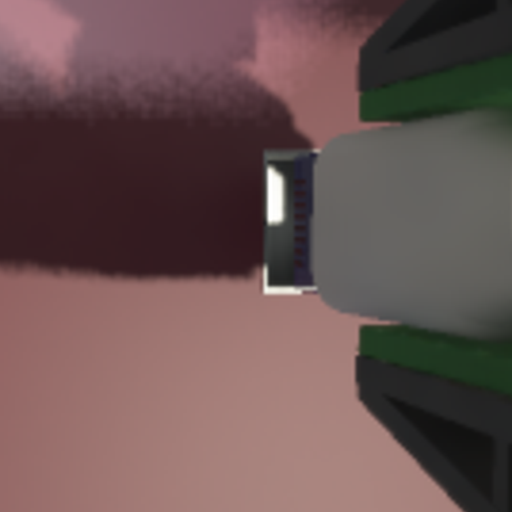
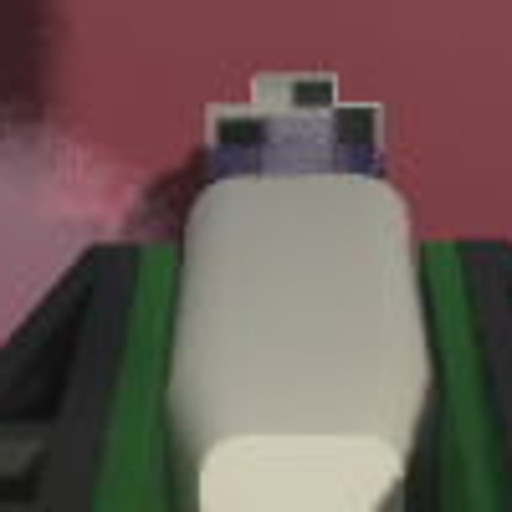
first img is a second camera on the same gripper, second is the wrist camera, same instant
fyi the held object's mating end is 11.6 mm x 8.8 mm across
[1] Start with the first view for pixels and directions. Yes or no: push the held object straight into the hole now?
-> Yes. It's lined up and straight, so slide it straight in.
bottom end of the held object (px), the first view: [329, 223]
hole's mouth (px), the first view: [305, 221]
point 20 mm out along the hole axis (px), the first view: [372, 222]
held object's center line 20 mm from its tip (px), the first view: [405, 223]
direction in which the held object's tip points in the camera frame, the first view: [-0.19, 0.00, 0.98]
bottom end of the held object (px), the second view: [297, 189]
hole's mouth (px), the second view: [294, 154]
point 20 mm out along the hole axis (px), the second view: [296, 243]
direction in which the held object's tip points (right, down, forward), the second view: [0.03, -0.28, 0.96]
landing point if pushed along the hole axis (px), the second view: [296, 155]
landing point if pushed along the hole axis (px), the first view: [304, 222]
